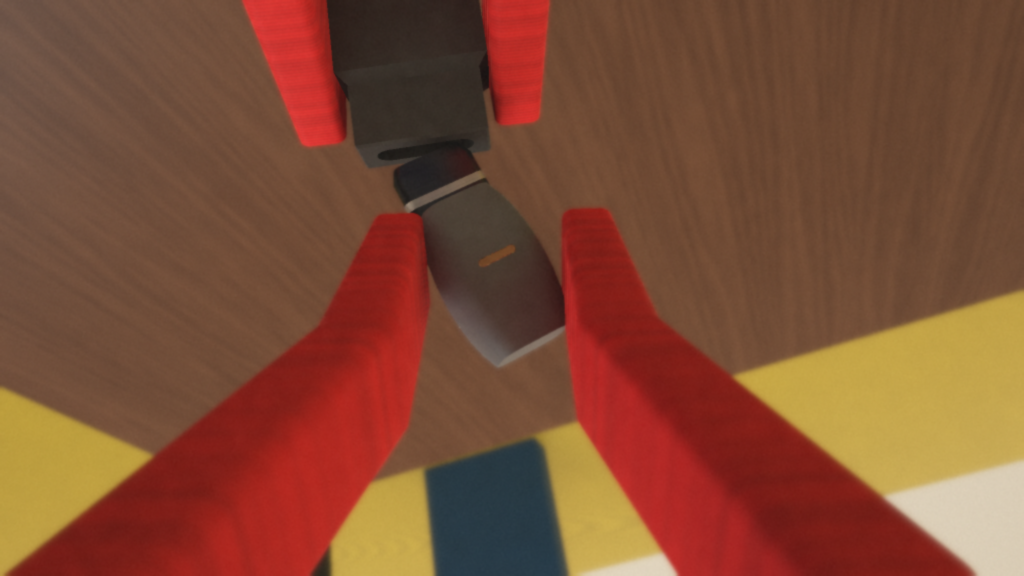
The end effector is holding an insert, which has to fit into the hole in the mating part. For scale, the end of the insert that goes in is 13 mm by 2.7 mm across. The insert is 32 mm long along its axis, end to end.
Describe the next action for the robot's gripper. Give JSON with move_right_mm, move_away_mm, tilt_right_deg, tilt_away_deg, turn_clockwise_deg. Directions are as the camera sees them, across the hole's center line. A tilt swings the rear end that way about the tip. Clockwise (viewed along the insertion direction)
{"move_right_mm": 0.1, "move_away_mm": 2.1, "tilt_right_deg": -20, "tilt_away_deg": 2, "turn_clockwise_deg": -11}
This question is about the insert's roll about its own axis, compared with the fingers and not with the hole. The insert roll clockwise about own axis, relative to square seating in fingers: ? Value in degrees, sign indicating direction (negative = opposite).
11
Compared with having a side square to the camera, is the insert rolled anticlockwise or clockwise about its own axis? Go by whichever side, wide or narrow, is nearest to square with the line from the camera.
clockwise
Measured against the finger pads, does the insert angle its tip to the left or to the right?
left
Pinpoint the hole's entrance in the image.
[426, 149]
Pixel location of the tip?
[426, 157]
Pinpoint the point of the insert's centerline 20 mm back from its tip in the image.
[490, 272]
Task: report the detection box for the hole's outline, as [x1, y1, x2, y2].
[377, 139, 474, 160]
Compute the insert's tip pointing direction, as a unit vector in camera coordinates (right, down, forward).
[-0.49, -0.86, 0.17]
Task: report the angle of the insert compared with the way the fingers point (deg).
56
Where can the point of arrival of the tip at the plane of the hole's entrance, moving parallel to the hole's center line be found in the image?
[424, 144]
